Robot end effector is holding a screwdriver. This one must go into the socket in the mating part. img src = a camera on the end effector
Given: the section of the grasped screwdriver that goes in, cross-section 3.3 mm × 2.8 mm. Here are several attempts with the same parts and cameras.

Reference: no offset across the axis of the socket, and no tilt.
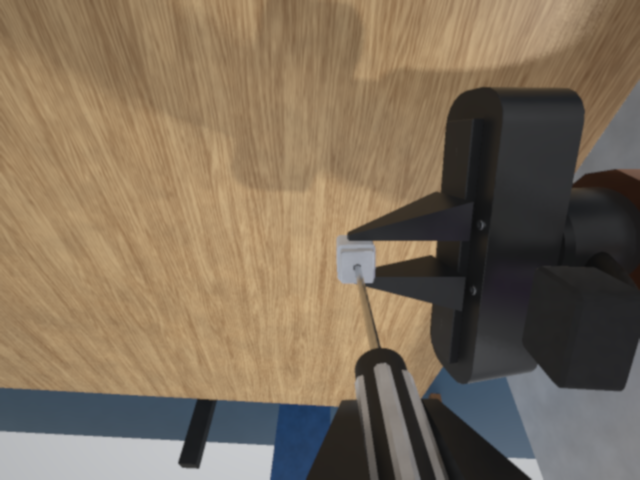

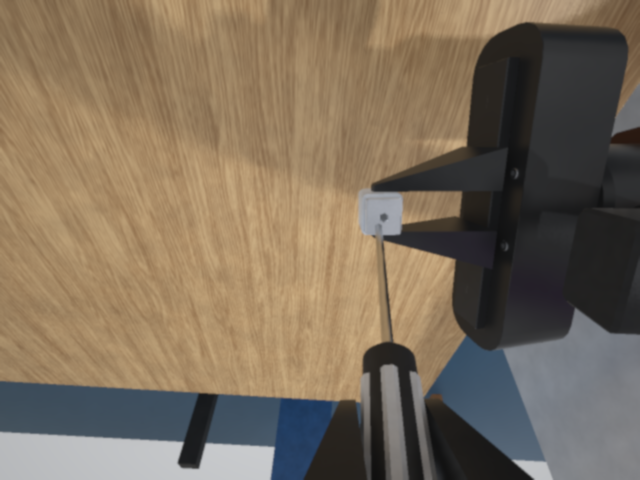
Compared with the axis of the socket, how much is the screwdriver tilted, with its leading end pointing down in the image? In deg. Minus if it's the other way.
-15

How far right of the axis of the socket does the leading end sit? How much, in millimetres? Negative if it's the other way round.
-2.3

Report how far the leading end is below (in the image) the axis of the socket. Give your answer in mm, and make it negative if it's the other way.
+3.9
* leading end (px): (378, 226)
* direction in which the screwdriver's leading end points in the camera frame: [0.09, -0.52, 0.85]

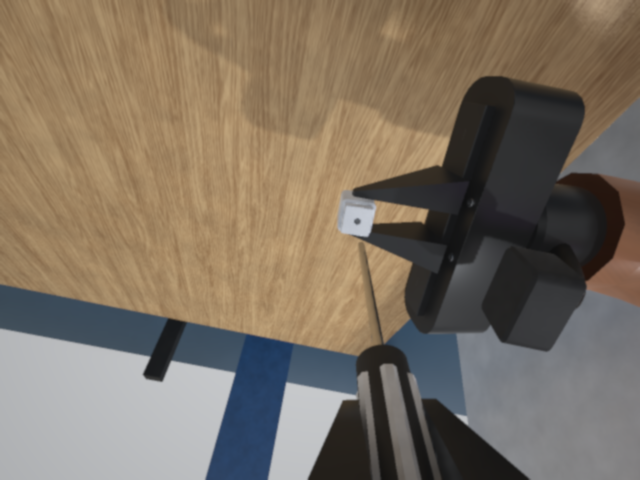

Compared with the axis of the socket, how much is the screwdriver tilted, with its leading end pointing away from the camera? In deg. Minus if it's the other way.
0

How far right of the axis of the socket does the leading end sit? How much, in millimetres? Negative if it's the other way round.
-0.1

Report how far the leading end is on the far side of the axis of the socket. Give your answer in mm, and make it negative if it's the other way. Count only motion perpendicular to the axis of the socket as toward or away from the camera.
+0.1
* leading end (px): (361, 244)
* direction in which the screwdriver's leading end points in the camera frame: [0.01, -0.42, 0.91]

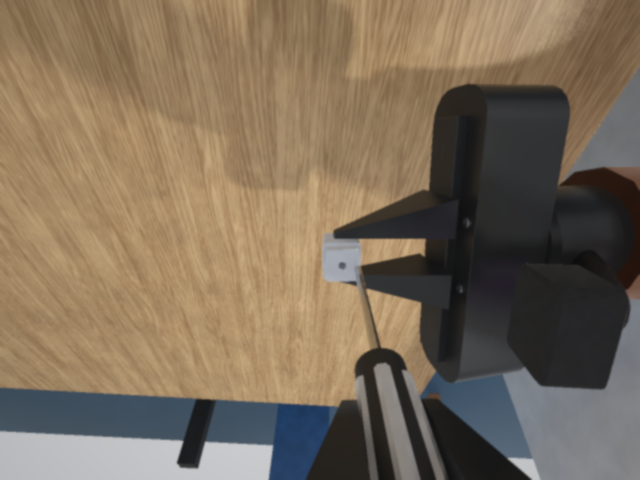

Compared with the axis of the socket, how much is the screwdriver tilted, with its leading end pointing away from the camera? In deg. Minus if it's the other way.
0

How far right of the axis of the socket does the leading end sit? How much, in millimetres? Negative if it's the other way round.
+6.9

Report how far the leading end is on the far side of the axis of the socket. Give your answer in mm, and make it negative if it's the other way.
+2.4
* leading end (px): (357, 268)
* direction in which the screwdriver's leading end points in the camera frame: [0.00, -0.29, 0.96]
